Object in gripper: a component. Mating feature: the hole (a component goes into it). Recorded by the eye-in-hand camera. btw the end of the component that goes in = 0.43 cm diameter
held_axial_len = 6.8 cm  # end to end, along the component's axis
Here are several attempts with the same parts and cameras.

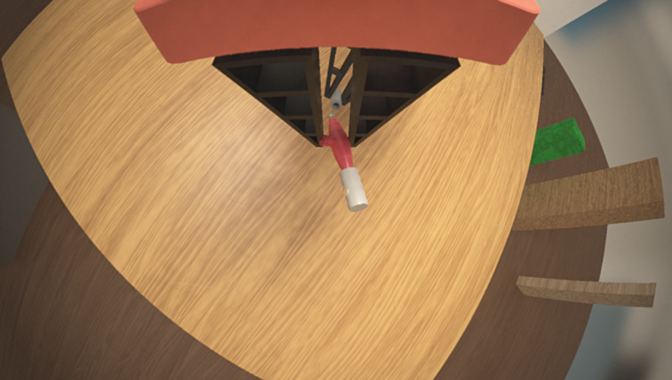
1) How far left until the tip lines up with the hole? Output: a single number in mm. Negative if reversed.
-3.0
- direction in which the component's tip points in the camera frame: [-0.22, -0.87, 0.44]

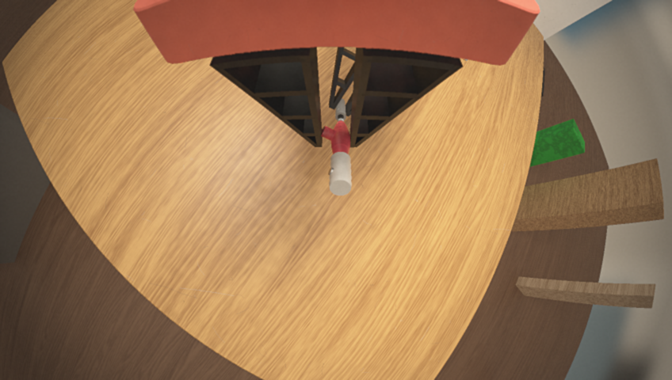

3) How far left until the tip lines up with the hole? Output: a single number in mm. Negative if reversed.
0.1
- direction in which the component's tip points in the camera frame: [0.02, -0.68, 0.73]

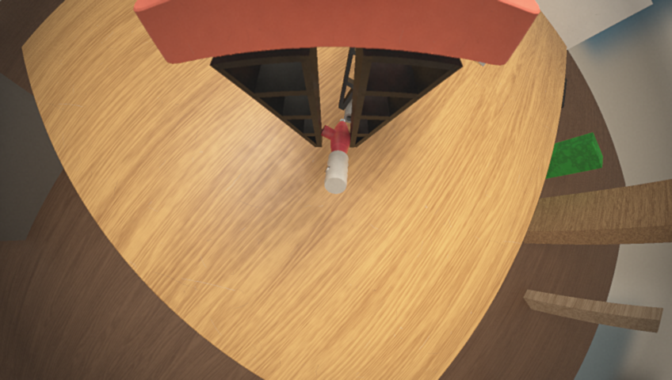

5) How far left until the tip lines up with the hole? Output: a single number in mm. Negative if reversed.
-4.4
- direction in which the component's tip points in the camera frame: [0.07, -0.67, 0.74]

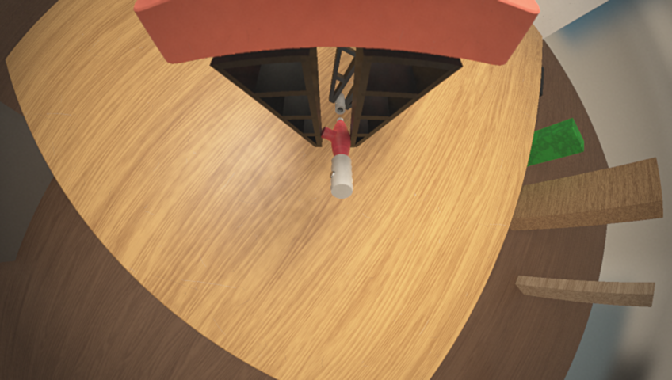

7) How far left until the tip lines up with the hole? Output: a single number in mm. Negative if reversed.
-0.1
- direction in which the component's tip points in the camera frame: [0.00, -0.72, 0.70]

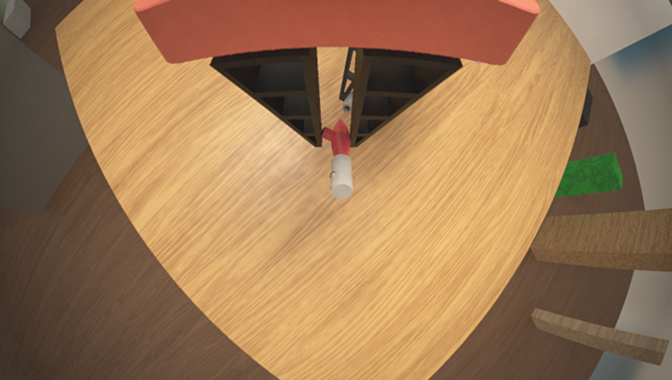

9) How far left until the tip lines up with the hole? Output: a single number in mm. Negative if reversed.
-1.4
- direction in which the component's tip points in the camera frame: [0.00, -0.72, 0.70]

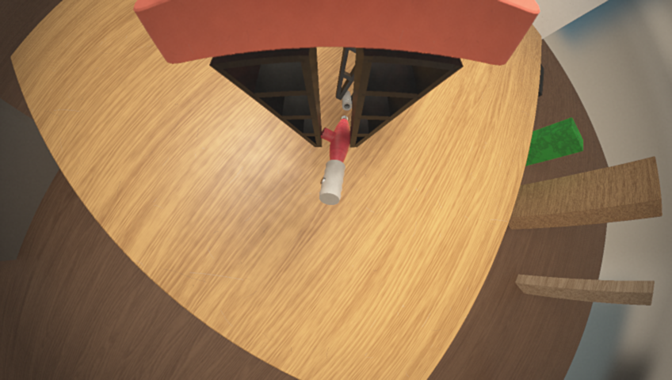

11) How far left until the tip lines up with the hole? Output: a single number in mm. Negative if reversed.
-2.1
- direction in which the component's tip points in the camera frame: [0.14, -0.78, 0.60]

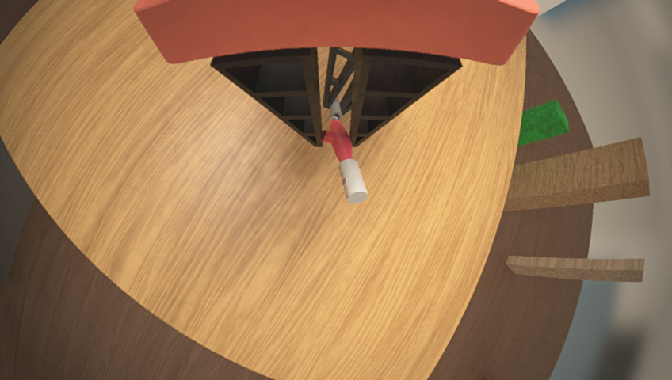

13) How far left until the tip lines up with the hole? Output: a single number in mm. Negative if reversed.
-2.0
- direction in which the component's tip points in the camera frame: [-0.18, -0.77, 0.61]

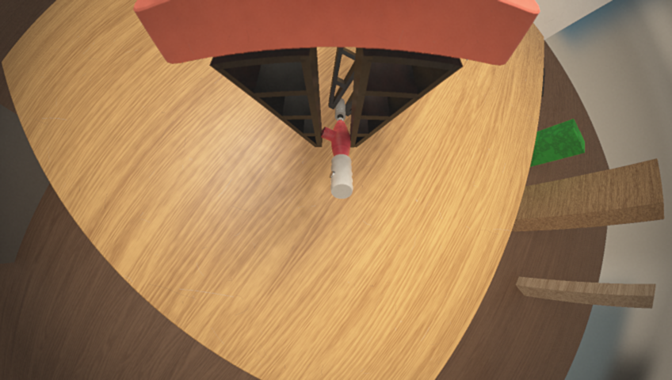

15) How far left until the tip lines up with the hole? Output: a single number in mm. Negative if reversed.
0.0
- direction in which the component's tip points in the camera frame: [0.00, -0.72, 0.70]
